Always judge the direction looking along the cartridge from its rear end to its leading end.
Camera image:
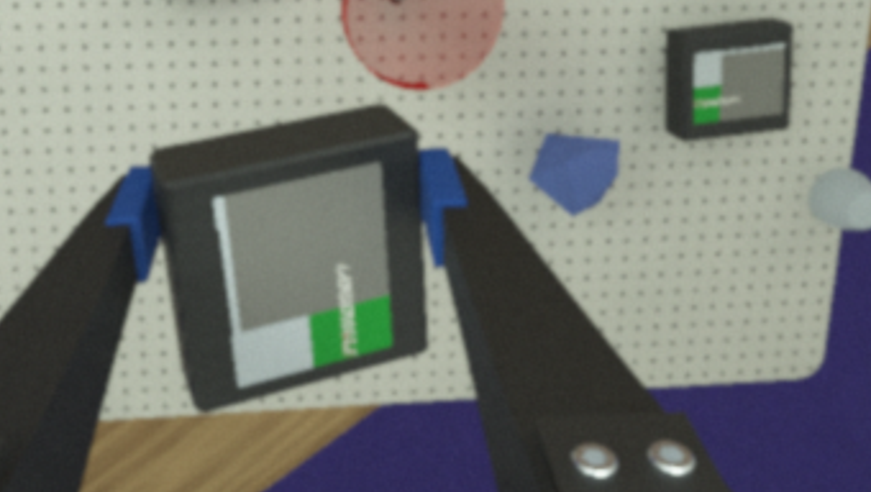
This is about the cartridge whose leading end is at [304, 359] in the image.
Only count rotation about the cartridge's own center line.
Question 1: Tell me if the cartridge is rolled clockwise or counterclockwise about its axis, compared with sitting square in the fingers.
counterclockwise
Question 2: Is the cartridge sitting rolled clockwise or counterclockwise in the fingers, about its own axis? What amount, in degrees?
counterclockwise, 18 degrees
